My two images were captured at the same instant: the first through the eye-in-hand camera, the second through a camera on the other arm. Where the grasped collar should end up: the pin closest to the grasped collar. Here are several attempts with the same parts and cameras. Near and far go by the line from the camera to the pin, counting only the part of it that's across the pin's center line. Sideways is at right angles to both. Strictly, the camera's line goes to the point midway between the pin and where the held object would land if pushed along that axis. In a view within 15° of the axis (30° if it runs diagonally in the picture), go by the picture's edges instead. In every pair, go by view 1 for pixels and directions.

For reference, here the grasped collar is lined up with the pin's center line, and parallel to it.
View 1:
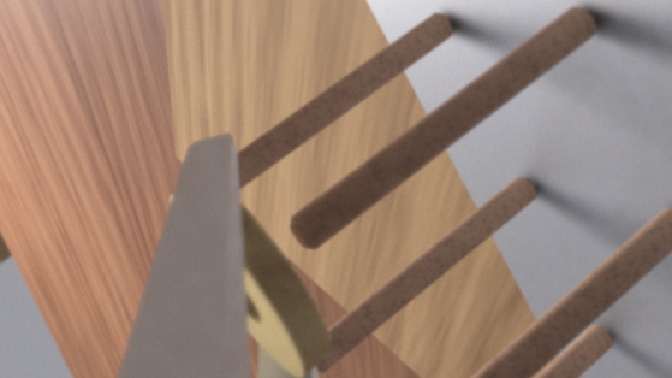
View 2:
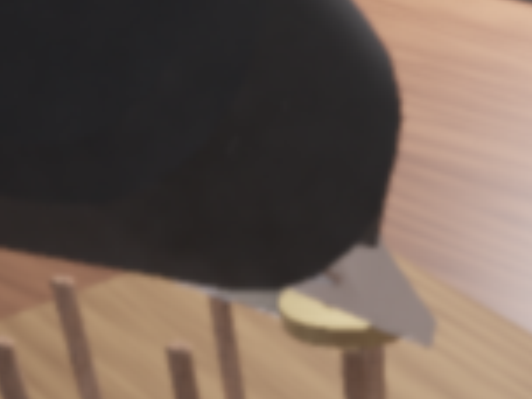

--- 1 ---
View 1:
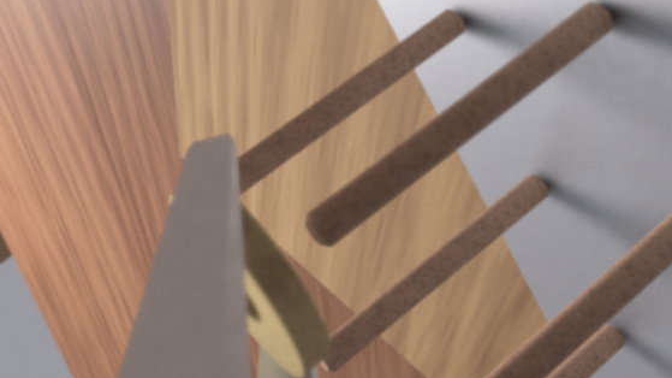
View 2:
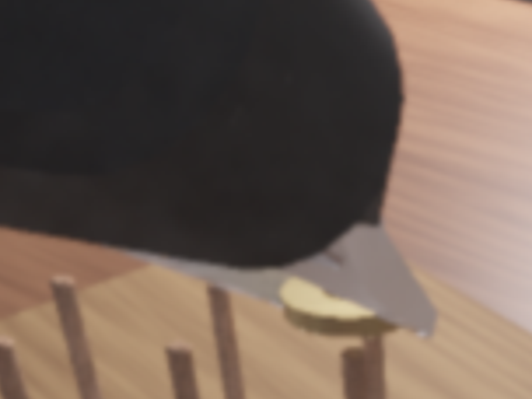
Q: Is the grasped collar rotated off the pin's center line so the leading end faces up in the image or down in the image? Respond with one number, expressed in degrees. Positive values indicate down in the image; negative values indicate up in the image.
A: 0
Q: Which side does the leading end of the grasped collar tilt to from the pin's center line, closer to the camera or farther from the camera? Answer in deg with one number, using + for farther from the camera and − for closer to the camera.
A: 0
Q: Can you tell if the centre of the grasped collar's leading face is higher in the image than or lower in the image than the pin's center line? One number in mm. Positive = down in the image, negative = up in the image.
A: -1.0
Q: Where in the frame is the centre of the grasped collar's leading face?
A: (262, 264)
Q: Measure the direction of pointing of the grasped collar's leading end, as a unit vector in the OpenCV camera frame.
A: [0.79, -0.54, 0.29]
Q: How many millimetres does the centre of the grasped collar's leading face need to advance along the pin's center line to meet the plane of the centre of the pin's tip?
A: 8.4 mm

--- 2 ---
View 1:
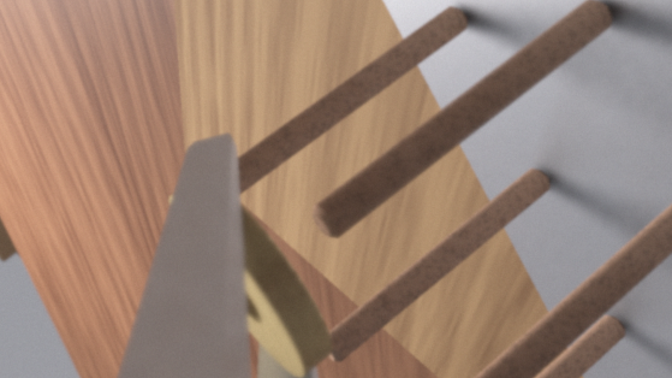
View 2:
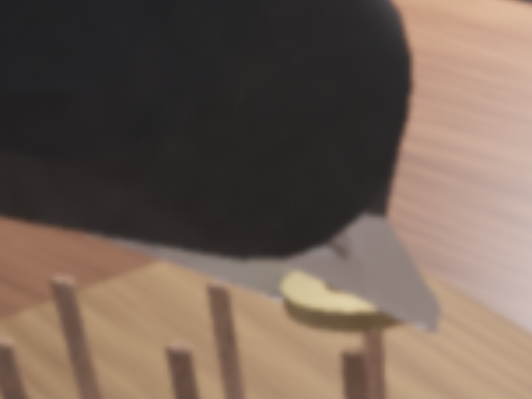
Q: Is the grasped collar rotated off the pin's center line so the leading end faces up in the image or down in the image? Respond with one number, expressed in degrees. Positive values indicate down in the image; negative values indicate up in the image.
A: 0
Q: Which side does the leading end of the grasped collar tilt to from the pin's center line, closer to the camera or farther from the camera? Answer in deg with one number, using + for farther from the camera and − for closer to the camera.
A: 0
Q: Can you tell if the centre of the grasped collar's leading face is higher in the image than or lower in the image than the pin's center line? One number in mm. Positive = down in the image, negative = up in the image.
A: -0.7
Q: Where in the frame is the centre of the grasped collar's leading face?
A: (262, 263)
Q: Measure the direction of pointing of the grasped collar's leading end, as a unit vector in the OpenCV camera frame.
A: [0.79, -0.55, 0.29]
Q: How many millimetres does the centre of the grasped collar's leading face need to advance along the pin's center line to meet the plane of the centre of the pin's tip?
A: 10.9 mm

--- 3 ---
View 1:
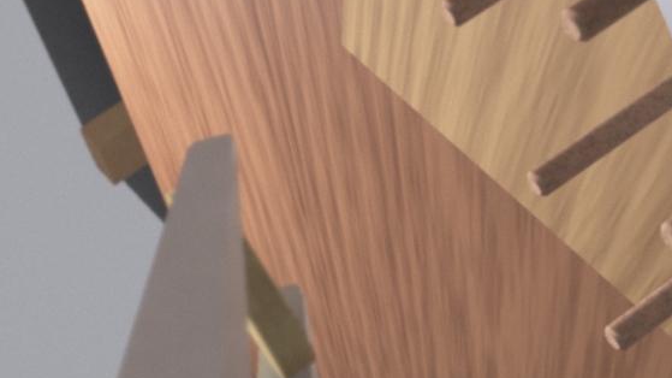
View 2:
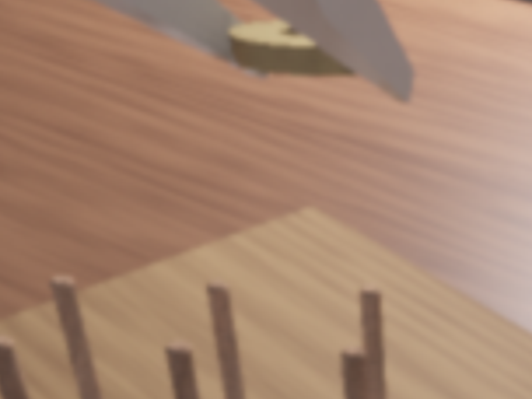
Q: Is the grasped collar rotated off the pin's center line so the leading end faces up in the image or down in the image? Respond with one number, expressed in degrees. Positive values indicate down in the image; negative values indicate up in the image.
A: 0
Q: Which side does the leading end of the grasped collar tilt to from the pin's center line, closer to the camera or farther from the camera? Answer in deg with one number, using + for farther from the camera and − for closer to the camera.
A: 0
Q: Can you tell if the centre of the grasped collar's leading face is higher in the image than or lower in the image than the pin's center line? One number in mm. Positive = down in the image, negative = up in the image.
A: 3.2
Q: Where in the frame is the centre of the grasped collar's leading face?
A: (254, 266)
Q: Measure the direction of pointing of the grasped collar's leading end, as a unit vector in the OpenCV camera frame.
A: [0.83, -0.53, 0.17]
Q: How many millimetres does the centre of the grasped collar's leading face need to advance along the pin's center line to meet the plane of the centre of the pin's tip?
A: 61.2 mm

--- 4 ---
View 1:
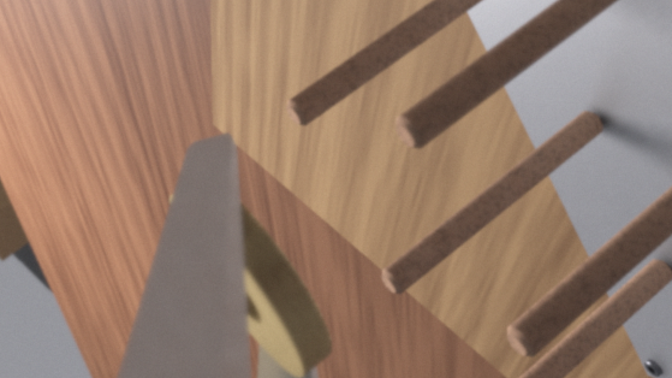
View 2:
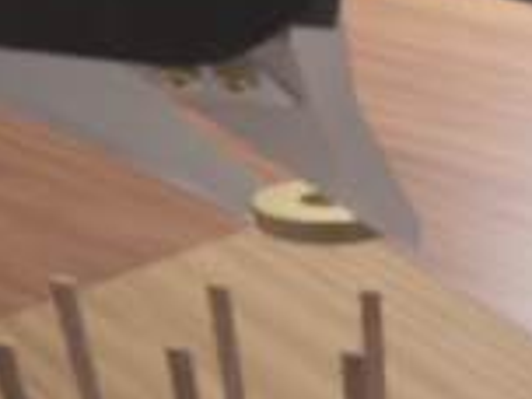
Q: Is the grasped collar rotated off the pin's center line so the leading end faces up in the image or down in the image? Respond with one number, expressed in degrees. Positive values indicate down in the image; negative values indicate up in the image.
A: 0
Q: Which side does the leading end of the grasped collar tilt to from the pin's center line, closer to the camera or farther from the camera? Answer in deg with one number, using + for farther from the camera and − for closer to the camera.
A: 0
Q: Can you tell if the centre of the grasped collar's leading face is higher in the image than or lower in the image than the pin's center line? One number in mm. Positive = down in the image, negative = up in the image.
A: 2.6
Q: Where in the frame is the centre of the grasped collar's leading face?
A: (262, 264)
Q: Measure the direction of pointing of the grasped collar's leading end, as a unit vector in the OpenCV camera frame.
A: [0.79, -0.54, 0.29]
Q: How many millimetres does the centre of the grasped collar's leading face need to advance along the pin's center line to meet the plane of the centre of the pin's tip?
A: 29.3 mm

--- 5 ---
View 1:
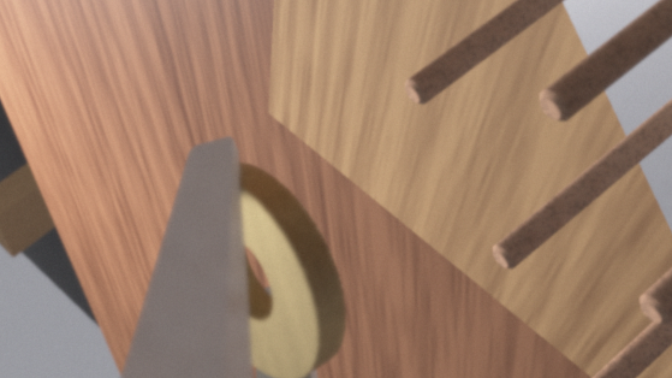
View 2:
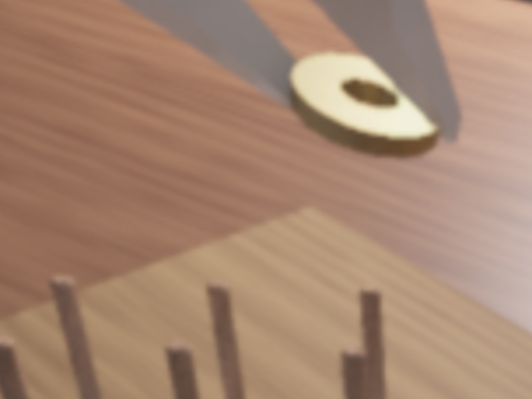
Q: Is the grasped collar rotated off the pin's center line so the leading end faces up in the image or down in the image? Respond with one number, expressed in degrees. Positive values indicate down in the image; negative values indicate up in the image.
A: 7
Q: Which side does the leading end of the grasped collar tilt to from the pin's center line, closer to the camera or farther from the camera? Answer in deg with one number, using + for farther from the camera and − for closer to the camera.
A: 18
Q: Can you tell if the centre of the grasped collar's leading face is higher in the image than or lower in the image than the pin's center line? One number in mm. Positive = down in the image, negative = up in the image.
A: -7.2
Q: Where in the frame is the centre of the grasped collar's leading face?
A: (272, 262)
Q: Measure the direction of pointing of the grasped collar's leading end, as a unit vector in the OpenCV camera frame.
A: [0.78, -0.32, 0.54]
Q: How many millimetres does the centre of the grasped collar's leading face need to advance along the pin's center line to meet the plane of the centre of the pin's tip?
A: 50.3 mm
